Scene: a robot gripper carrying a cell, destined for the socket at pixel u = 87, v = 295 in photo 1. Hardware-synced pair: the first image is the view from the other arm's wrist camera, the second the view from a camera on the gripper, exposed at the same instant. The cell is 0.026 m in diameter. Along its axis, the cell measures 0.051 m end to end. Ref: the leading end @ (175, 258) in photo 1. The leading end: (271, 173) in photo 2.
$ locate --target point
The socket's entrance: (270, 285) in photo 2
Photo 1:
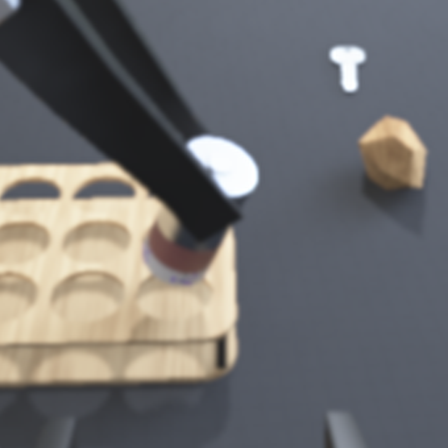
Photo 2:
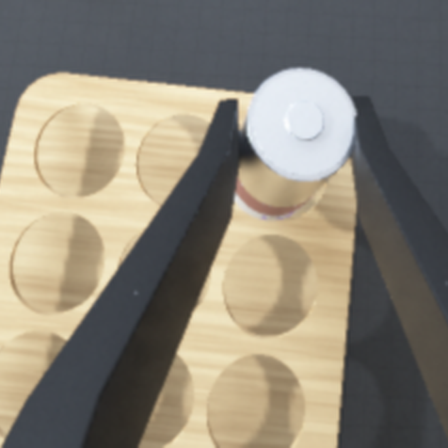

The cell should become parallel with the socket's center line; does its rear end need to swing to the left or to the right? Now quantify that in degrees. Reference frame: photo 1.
18 degrees left
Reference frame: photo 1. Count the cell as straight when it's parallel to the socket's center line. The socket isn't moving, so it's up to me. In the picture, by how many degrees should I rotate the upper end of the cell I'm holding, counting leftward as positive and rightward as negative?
18°
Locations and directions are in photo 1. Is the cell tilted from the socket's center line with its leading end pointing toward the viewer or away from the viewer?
Away
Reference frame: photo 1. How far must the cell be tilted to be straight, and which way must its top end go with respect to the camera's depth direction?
12 degrees, top end away from the camera
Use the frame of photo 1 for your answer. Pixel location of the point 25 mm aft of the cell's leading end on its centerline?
(196, 214)
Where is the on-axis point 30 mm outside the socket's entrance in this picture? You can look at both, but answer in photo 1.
(78, 232)
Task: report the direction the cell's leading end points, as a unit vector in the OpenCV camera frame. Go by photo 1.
[-0.34, 0.68, 0.65]
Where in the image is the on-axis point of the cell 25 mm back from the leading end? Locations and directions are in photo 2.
(285, 150)
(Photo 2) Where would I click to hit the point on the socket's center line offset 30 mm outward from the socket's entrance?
(264, 320)
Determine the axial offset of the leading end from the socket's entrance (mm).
14.2
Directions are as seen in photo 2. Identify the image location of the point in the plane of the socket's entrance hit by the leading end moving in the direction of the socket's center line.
(273, 167)
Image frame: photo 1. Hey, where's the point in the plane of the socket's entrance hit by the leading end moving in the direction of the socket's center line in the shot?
(176, 287)
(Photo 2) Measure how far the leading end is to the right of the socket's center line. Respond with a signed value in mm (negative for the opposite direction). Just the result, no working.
+0.3
